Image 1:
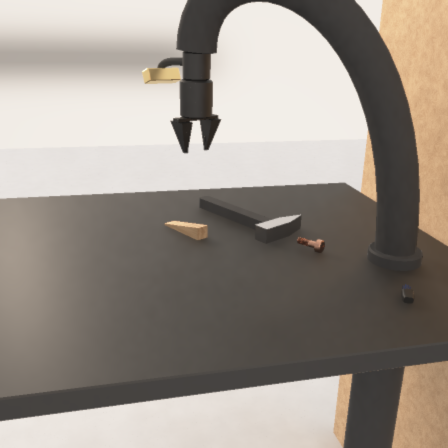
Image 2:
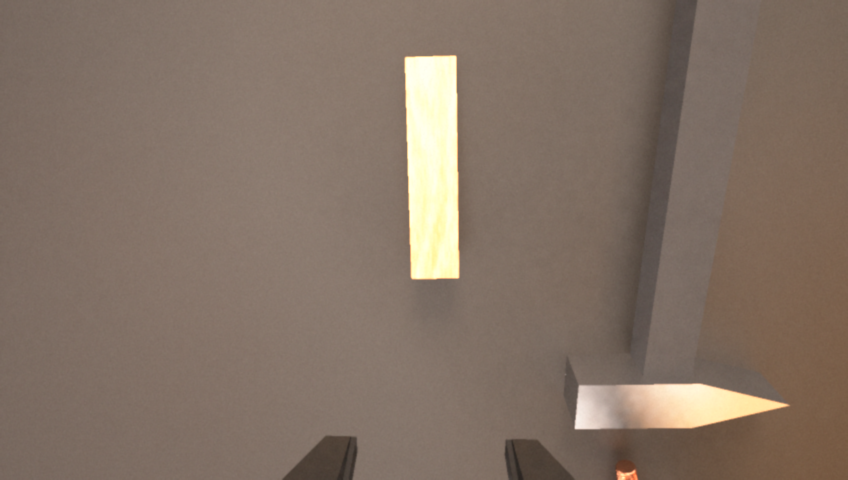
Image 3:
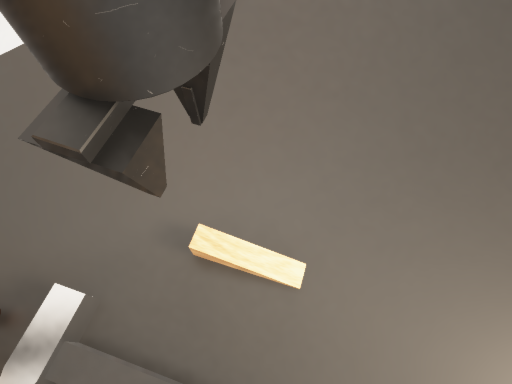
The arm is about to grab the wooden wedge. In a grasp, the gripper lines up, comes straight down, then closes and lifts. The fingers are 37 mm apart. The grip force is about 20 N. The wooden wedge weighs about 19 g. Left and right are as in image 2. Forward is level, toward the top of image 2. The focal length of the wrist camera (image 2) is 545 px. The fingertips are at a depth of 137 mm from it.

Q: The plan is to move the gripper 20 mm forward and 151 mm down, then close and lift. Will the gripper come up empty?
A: No

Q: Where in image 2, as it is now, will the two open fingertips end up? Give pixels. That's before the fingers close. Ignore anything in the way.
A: (396, 190) and (471, 191)

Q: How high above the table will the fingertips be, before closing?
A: 8 mm
